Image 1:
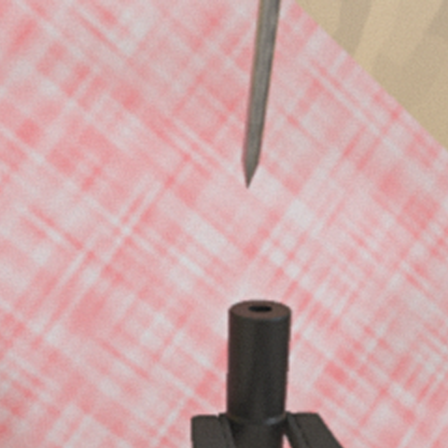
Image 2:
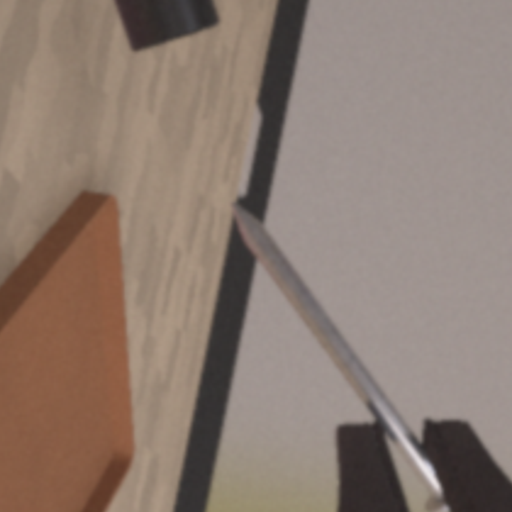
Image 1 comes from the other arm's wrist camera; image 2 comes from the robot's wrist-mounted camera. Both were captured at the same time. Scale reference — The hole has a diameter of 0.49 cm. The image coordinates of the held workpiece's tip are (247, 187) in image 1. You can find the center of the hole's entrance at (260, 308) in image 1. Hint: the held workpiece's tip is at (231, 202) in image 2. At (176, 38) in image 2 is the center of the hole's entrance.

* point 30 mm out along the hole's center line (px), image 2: (247, 257)
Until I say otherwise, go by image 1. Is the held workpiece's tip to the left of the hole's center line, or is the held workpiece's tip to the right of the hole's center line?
left
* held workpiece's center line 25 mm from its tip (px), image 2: (332, 341)
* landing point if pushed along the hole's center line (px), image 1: (243, 309)
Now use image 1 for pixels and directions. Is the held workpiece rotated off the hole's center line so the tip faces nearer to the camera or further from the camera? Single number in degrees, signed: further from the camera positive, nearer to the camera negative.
18
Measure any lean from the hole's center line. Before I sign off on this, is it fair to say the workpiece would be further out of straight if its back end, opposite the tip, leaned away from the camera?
No
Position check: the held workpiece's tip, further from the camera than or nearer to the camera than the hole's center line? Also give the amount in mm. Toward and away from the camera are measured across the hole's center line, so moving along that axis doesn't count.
0.5 mm nearer
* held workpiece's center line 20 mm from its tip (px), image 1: (260, 75)
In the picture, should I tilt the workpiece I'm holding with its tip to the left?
No
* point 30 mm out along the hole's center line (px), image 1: (267, 144)
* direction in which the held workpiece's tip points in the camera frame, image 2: [-0.58, -0.74, -0.35]
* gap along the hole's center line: 22.6 mm
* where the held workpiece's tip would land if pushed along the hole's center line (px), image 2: (178, 37)
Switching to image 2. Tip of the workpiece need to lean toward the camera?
Yes
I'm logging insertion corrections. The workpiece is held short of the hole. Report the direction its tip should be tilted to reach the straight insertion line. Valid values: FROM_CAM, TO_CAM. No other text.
TO_CAM
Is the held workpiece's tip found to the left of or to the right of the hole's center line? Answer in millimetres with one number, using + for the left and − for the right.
-0.2
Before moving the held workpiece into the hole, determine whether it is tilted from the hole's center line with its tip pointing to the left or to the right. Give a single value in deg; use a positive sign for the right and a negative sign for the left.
-19
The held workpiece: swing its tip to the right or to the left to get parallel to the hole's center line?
right
